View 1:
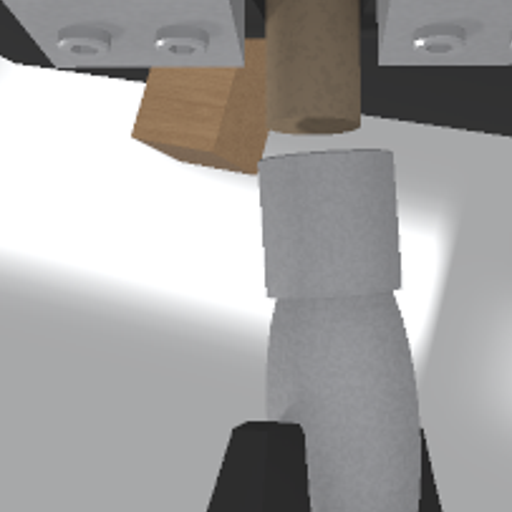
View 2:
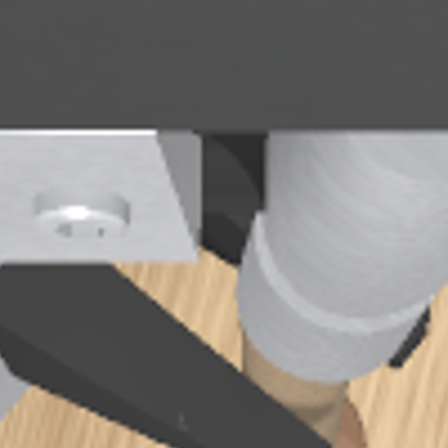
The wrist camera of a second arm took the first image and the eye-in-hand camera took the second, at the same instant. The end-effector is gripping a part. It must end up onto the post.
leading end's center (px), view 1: [325, 156]
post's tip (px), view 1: [313, 126]
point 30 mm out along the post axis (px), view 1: [314, 385]
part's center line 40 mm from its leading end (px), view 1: [348, 497]
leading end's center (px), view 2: [325, 296]
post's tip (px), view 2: [301, 309]
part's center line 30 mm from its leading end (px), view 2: [384, 175]
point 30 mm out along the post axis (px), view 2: [312, 189]
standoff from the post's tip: 3 mm
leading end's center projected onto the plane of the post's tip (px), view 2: [323, 307]
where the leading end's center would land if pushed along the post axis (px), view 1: [325, 128]
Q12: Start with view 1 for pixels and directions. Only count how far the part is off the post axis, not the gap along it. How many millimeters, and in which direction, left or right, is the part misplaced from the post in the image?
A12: 1 mm, right
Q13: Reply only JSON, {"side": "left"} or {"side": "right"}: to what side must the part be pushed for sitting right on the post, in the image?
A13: {"side": "left"}
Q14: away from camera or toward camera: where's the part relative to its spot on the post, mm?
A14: away from camera, 1 mm
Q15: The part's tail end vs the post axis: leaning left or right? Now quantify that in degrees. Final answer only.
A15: right, 3 deg
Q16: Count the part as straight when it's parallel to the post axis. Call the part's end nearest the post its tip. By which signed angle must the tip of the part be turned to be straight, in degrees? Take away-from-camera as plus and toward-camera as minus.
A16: +5°
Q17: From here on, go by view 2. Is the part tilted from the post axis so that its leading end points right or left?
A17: left
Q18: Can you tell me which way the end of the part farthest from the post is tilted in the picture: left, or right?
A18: Right
